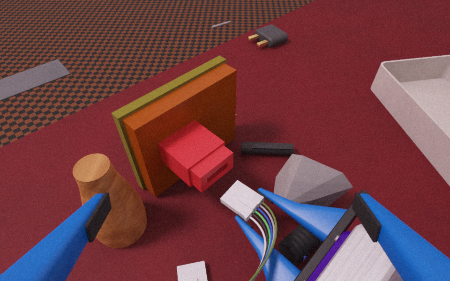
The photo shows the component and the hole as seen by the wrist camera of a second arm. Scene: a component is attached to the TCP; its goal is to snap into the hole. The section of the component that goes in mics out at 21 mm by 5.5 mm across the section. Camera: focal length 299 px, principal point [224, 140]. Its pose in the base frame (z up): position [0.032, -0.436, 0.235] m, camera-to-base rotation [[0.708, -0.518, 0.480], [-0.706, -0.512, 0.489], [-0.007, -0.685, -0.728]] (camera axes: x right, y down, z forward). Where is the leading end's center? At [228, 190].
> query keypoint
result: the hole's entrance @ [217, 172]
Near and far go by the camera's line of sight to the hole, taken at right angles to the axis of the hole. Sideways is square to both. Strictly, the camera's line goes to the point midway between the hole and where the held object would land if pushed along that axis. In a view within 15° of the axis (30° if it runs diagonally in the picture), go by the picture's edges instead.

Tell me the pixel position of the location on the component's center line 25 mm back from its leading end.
[254, 208]
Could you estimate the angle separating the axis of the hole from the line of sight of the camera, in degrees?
63°
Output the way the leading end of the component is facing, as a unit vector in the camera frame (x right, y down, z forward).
[-0.76, -0.45, 0.47]
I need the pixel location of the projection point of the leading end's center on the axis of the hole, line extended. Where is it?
[227, 180]
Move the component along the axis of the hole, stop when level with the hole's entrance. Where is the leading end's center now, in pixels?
[219, 182]
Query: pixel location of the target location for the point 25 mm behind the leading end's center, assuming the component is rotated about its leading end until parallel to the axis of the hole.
[253, 210]
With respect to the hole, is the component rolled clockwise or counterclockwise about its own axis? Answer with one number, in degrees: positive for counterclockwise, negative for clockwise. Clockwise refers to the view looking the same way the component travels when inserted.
5
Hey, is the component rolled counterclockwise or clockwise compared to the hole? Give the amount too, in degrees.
counterclockwise, 5°
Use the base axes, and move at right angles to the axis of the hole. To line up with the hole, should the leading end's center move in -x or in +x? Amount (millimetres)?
-x, 1.2 mm
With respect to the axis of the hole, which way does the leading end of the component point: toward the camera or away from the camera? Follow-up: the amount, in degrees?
0°
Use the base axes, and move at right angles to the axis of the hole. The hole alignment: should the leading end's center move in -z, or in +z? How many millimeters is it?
+z, 14.4 mm
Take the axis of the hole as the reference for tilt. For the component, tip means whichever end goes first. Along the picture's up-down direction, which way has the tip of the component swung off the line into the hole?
Downward
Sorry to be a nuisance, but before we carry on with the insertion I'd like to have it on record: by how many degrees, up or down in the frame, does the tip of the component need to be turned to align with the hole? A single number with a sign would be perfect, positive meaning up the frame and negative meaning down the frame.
+5°
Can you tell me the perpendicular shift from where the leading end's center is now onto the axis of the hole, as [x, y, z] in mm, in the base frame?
[-1.2, 0.0, 14.4]
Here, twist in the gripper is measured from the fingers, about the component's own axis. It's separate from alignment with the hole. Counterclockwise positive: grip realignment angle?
+17°
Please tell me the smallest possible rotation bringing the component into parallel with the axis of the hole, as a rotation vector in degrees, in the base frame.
[2, 0, -5]
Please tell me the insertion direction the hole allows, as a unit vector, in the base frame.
[0.00, 1.00, 0.00]
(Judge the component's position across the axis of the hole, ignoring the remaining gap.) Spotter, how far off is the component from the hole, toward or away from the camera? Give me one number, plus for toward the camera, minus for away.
-13.5 mm
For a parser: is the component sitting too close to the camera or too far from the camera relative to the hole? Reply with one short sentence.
It is too far from the camera.
